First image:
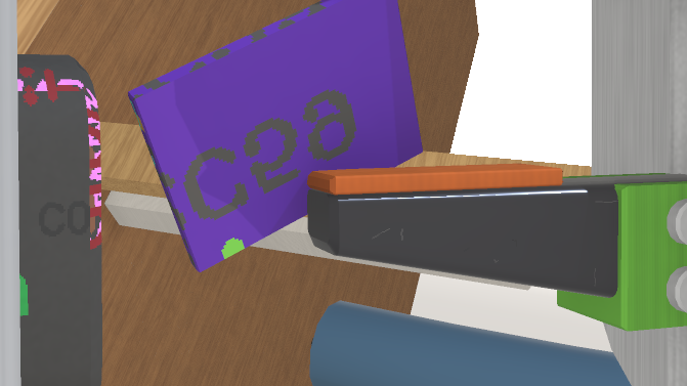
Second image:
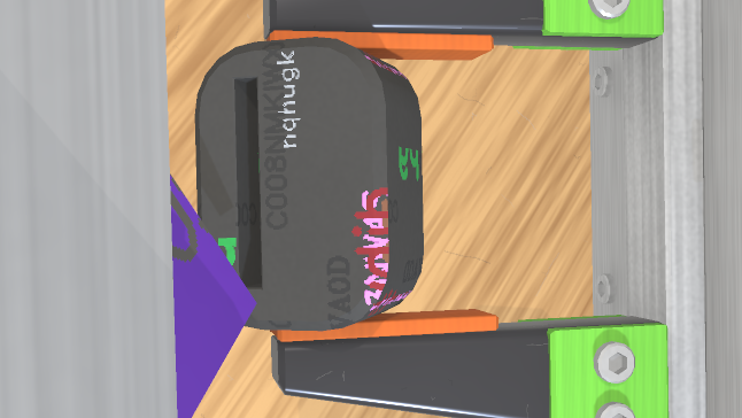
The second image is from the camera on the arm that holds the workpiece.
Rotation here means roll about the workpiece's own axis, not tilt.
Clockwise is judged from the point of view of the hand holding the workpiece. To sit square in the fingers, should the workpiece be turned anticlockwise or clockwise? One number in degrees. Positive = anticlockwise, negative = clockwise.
-23.4
